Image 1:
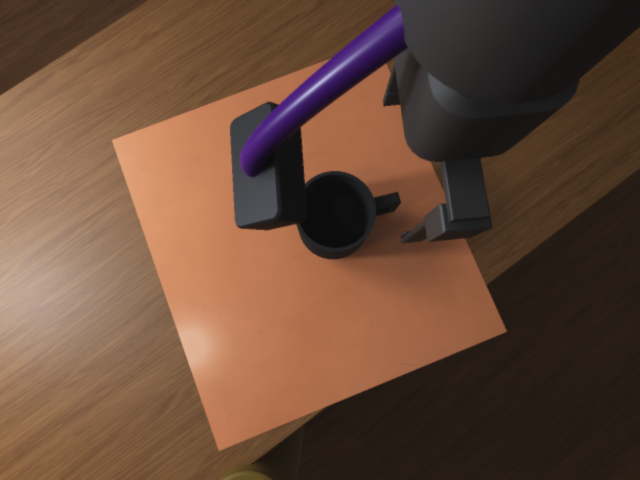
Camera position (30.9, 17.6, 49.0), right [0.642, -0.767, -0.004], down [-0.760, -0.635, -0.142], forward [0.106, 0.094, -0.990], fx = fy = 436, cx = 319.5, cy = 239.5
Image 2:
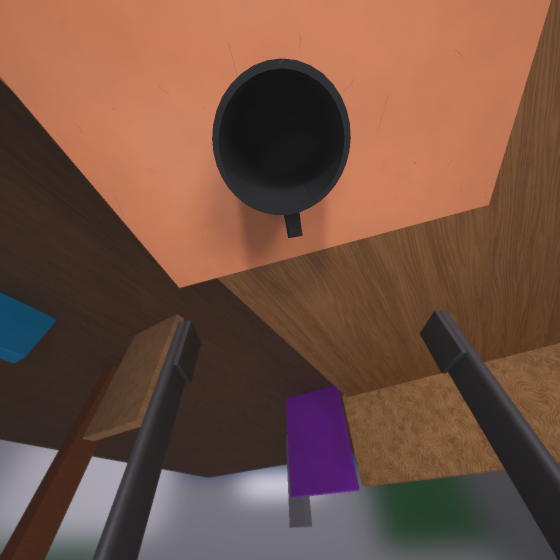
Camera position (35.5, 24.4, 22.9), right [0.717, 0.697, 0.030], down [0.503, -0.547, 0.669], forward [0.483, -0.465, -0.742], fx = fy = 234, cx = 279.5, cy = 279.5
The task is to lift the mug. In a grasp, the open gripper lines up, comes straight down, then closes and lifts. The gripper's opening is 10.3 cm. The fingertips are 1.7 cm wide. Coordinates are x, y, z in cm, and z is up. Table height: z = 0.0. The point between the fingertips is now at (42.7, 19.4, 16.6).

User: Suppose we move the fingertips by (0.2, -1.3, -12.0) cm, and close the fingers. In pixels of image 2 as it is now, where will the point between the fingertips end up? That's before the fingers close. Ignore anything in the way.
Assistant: (282, 220)

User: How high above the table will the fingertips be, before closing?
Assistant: 4.6 cm

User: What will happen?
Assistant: It's held firmly, and lifts cleanly.

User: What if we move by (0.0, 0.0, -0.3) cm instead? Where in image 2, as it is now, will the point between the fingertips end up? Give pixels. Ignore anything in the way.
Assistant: (310, 321)

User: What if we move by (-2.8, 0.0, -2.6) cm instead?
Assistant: (266, 259)

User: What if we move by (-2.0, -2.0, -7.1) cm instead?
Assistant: (256, 242)

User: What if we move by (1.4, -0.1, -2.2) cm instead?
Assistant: (321, 305)

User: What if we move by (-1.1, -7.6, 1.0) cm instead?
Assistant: (196, 397)

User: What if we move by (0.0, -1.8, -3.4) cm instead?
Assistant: (281, 293)

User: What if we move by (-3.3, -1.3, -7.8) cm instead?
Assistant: (248, 217)

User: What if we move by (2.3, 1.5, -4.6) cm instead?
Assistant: (345, 269)
